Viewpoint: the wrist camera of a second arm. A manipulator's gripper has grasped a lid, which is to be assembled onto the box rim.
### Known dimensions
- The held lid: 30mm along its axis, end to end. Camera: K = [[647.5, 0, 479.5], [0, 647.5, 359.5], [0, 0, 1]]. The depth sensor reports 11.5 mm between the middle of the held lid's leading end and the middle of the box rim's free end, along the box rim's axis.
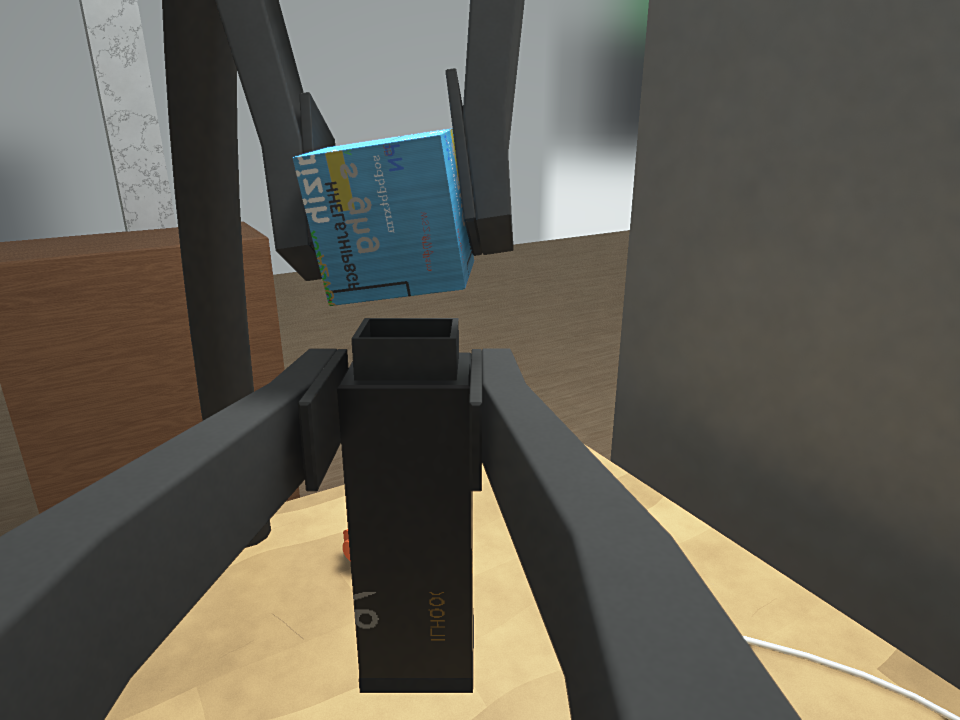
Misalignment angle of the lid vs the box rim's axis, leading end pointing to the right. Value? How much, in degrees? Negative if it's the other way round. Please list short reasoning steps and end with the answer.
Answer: Leading end at x=406, y=283
20 mm back along its center line: x=388, y=190
If it were straight, that would be at x=402, y=189
The difference has a component of 14.6 px to the left
At about 4.83 px/mm, that's 14.6 / 4.83 = 3.0 mm
Its tail end leans asin(3.0 / 20) = 9° that way, so its leading end points to the right
So: 9

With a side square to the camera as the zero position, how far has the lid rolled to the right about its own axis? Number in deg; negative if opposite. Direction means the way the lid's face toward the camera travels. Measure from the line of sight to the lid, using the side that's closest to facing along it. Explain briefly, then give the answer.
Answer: Across its leading end, its midline runs from x=343, y=290 to x=470, y=274
Square to the camera, that would run from x=341, y=294 to x=469, y=271
So it's rolled about 13° to the left
So: -13

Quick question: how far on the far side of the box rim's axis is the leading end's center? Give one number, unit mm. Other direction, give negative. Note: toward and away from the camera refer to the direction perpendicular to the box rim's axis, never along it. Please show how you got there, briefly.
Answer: Leading end at x=406, y=283, box rim at x=407, y=327
Gap along the axis ≈ 11.5 mm
Pushed straight on, it lands at x=408, y=333
Its miss has a component of 5.3 px nearer to the camera
Scale that way ≈ 1.24 px/mm
Offset = 5.3 / 1.24 = 4.3 mm
So: -4.3

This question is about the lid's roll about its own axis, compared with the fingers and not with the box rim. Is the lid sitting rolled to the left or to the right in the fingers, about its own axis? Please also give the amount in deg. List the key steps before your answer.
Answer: Across its leading end, its midline runs from x=343, y=290 to x=470, y=274
Square in the fingers, that would run from x=342, y=292 to x=470, y=273
So it's rolled about 4° to the left
So: Left, 4°

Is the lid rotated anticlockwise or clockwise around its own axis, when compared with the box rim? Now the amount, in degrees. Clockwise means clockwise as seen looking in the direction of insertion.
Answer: Clockwise, 4°

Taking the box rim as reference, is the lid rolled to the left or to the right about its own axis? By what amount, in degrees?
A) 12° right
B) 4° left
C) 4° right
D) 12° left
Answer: B

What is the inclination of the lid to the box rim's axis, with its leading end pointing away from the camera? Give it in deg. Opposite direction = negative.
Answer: 2

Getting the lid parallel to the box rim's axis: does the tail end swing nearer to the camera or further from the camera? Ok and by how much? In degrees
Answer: Further, 2°
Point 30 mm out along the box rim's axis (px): x=402, y=194
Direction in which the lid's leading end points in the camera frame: [0.15, 0.92, 0.37]
